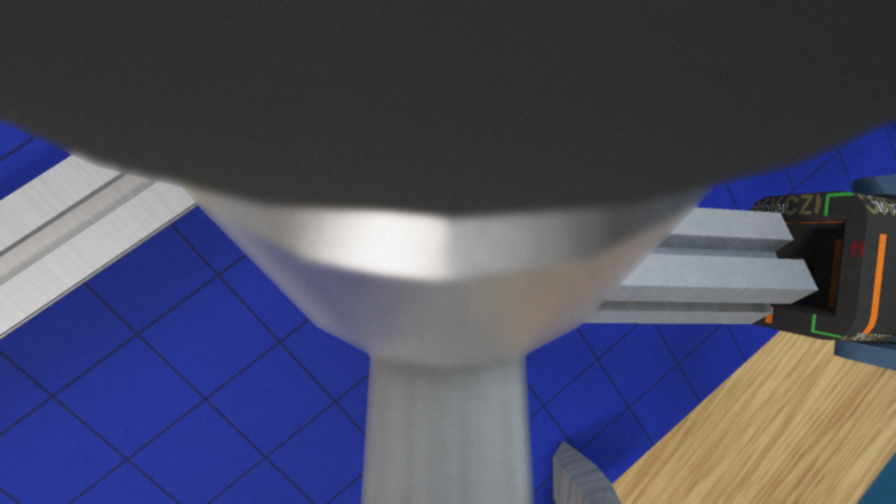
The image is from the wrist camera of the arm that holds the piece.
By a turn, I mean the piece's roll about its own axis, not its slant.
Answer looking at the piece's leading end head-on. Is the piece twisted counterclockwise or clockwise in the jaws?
clockwise
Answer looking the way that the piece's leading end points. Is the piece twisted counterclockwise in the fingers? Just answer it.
yes
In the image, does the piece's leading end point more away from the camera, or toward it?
away
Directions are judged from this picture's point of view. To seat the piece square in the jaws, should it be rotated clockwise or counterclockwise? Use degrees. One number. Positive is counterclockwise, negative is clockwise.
-7
